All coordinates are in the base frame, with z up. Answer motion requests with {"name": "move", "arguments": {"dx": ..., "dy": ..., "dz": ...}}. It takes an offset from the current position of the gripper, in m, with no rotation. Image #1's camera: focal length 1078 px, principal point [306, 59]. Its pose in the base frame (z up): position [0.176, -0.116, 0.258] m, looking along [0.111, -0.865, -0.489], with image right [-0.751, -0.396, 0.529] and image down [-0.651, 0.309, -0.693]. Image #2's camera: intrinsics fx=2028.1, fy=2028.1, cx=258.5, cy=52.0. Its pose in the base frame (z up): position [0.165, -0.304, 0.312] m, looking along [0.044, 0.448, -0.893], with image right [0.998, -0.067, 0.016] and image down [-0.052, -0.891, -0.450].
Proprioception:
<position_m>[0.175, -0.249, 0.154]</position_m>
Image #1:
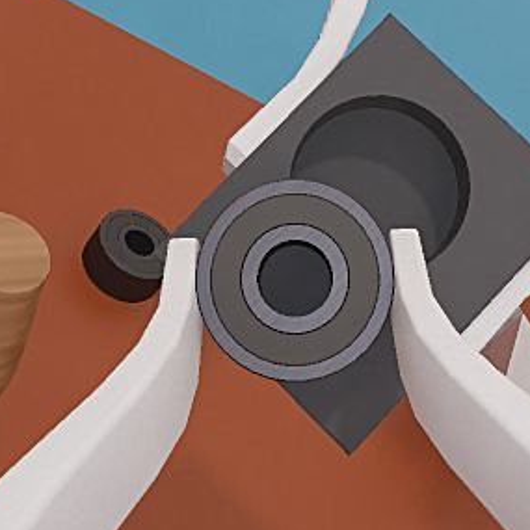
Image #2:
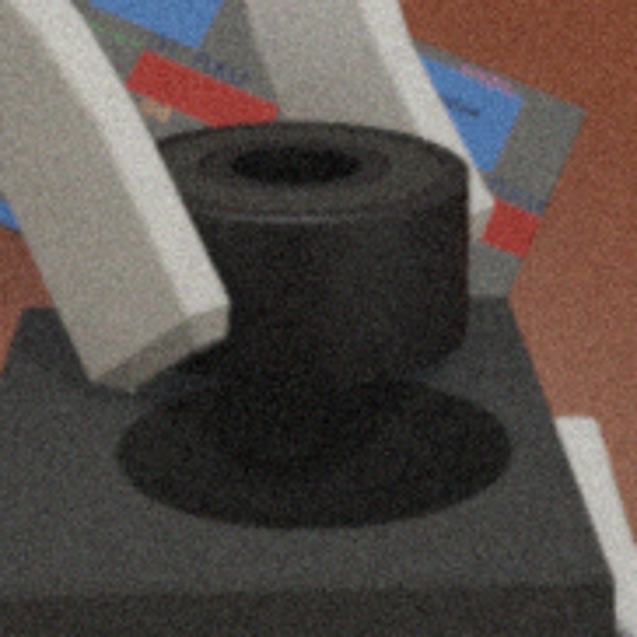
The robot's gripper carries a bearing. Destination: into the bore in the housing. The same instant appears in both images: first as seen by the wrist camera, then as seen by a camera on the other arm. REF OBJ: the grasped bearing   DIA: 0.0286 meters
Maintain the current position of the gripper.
{"name": "move", "arguments": {"dx": 0.000, "dy": 0.000, "dz": 0.000}}

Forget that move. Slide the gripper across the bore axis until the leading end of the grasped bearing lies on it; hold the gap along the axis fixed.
{"name": "move", "arguments": {"dx": 0.000, "dy": -0.013, "dz": 0.016}}
